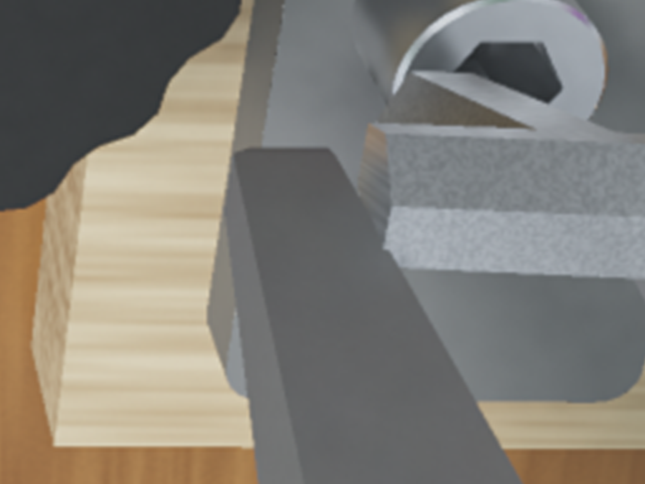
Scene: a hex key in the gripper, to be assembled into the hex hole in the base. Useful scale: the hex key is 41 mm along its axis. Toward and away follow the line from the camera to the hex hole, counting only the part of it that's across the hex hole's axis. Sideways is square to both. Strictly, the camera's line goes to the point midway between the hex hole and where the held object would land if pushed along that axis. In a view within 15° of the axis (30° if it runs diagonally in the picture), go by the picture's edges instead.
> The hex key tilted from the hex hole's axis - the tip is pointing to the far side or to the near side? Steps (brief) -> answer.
Tip at (436,123)
30 mm back along its center line: (555,186)
If it were straight, that would be at (579,376)
The difference has a component of 148.4 px to the near side
At about 11.99 px/mm, that's 148.4 / 11.99 = 12.4 mm
Its rear end leans asin(12.4 / 30) = 24° that way, so its tip points to the far side
Answer: far side
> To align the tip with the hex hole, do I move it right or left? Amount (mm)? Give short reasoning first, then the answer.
Tip at (436,123), hex hole at (501,88)
Gap along the axis ≈ 3.4 mm
Pushed straight in, it lands at (422,99)
Its miss has a component of 73.6 px left
Scale that way ≈ 13.18 px/mm
Offset = 73.6 / 13.18 = 5.6 mm
Answer: right, 5.6 mm
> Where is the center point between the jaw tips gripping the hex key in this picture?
(460,171)
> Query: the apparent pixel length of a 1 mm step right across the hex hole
13.3
